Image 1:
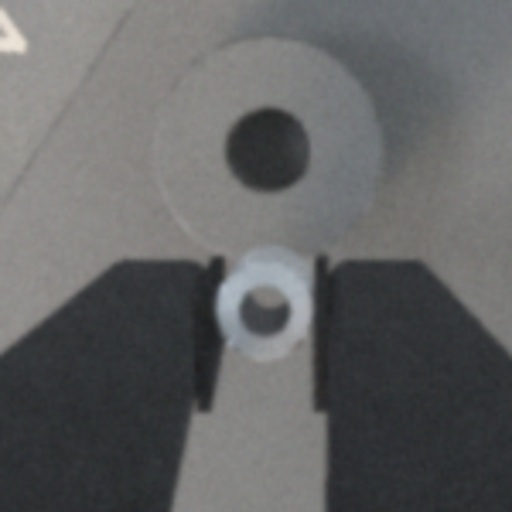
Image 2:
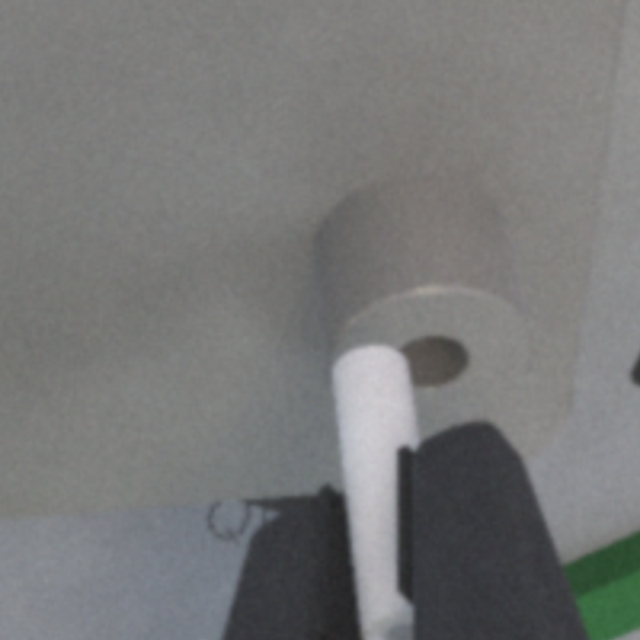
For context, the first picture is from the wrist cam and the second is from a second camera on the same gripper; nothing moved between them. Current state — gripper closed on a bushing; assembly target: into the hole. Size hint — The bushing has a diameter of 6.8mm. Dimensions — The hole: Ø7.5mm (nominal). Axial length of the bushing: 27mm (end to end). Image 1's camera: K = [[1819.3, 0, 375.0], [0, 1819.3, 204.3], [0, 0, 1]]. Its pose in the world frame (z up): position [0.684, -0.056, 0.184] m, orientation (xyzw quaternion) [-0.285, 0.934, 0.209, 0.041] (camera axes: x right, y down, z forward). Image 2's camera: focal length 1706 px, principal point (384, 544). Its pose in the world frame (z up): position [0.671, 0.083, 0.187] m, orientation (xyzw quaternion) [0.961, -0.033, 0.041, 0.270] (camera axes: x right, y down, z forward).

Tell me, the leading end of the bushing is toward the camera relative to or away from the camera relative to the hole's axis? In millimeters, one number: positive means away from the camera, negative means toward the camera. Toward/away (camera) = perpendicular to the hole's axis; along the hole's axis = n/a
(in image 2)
-10
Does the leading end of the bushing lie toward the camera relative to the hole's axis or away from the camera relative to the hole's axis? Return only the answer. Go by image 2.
Toward
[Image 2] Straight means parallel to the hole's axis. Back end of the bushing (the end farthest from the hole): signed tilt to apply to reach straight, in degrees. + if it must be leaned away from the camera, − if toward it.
-2°
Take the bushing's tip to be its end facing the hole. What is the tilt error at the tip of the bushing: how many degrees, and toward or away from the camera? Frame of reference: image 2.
2° toward the camera
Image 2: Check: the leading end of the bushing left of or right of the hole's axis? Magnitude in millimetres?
6 mm left
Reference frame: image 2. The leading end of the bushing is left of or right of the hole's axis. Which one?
Left
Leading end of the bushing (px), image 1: (270, 286)
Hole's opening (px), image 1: (268, 150)
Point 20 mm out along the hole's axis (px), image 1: (258, 154)
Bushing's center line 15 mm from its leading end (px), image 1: (267, 298)
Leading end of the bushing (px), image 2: (370, 370)
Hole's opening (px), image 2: (430, 364)
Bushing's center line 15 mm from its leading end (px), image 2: (388, 508)
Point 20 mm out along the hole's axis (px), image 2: (457, 530)
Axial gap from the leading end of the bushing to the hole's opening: 8 mm
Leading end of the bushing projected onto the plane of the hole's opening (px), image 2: (361, 303)
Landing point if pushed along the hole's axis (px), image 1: (274, 277)
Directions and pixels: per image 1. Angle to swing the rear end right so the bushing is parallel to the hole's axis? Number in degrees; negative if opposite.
-1
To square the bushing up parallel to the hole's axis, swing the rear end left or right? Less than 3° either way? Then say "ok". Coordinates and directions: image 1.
ok
